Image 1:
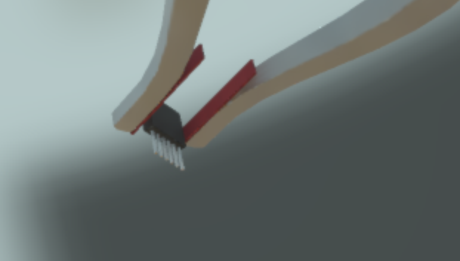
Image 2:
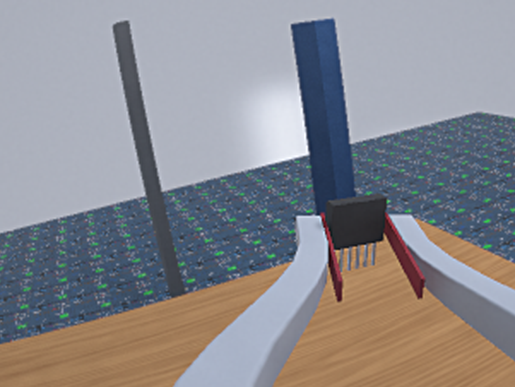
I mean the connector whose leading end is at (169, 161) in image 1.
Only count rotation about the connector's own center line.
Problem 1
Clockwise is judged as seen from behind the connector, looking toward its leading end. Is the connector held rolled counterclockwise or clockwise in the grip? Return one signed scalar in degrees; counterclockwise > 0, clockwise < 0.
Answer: 21
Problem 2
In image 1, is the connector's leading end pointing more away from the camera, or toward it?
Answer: Toward
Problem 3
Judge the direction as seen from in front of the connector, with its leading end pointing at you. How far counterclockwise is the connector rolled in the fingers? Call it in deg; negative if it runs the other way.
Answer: -21
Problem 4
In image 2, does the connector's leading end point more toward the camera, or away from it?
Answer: Away
